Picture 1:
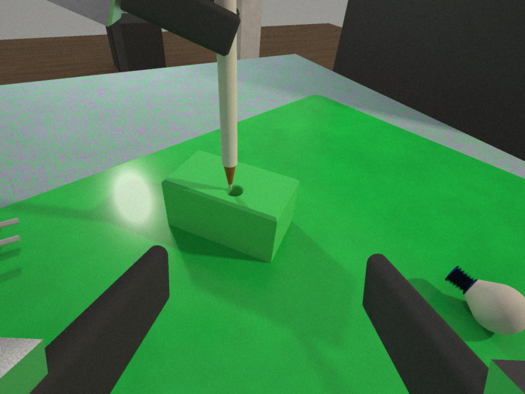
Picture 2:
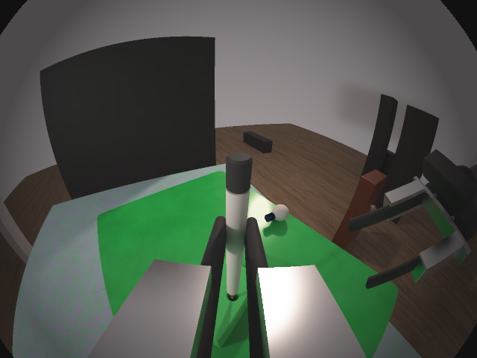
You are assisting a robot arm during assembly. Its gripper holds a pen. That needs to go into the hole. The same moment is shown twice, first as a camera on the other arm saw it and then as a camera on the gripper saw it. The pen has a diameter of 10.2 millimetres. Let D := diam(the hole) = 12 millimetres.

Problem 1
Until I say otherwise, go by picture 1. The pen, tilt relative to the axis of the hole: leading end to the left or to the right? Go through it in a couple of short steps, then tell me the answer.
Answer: Leading end at [230, 189]
50 mm back along its center line: [228, 125]
If it were straight, that would be at [231, 125]
The difference has a component of 2.7 px to the left
At about 1.67 px/mm, that's 2.7 / 1.67 = 1.6 mm
Its top leans asin(1.6 / 50) = 2° that way, so its leading end points to the right
=> right

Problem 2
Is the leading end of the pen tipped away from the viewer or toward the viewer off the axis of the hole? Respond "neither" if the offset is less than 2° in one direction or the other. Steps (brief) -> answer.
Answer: Leading end at [230, 189]
50 mm back along its center line: [228, 125]
If it were straight, that would be at [231, 125]
The difference has a component of 0.4 px toward the viewer
At about 0.78 px/mm, that's 0.4 / 0.78 = 0.5 mm
Its top leans asin(0.5 / 50) = 1° that way, so its leading end points away from the viewer
=> neither
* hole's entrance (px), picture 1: [234, 190]
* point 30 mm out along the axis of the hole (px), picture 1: [235, 154]
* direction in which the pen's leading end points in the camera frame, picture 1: [-0.05, 0.76, 0.65]
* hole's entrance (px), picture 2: [232, 295]
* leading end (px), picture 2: [232, 298]
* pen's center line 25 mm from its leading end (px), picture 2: [232, 289]
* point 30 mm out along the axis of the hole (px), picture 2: [233, 283]
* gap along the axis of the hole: 0.2 mm
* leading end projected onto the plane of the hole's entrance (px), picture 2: [232, 298]
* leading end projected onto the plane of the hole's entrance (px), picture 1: [230, 189]
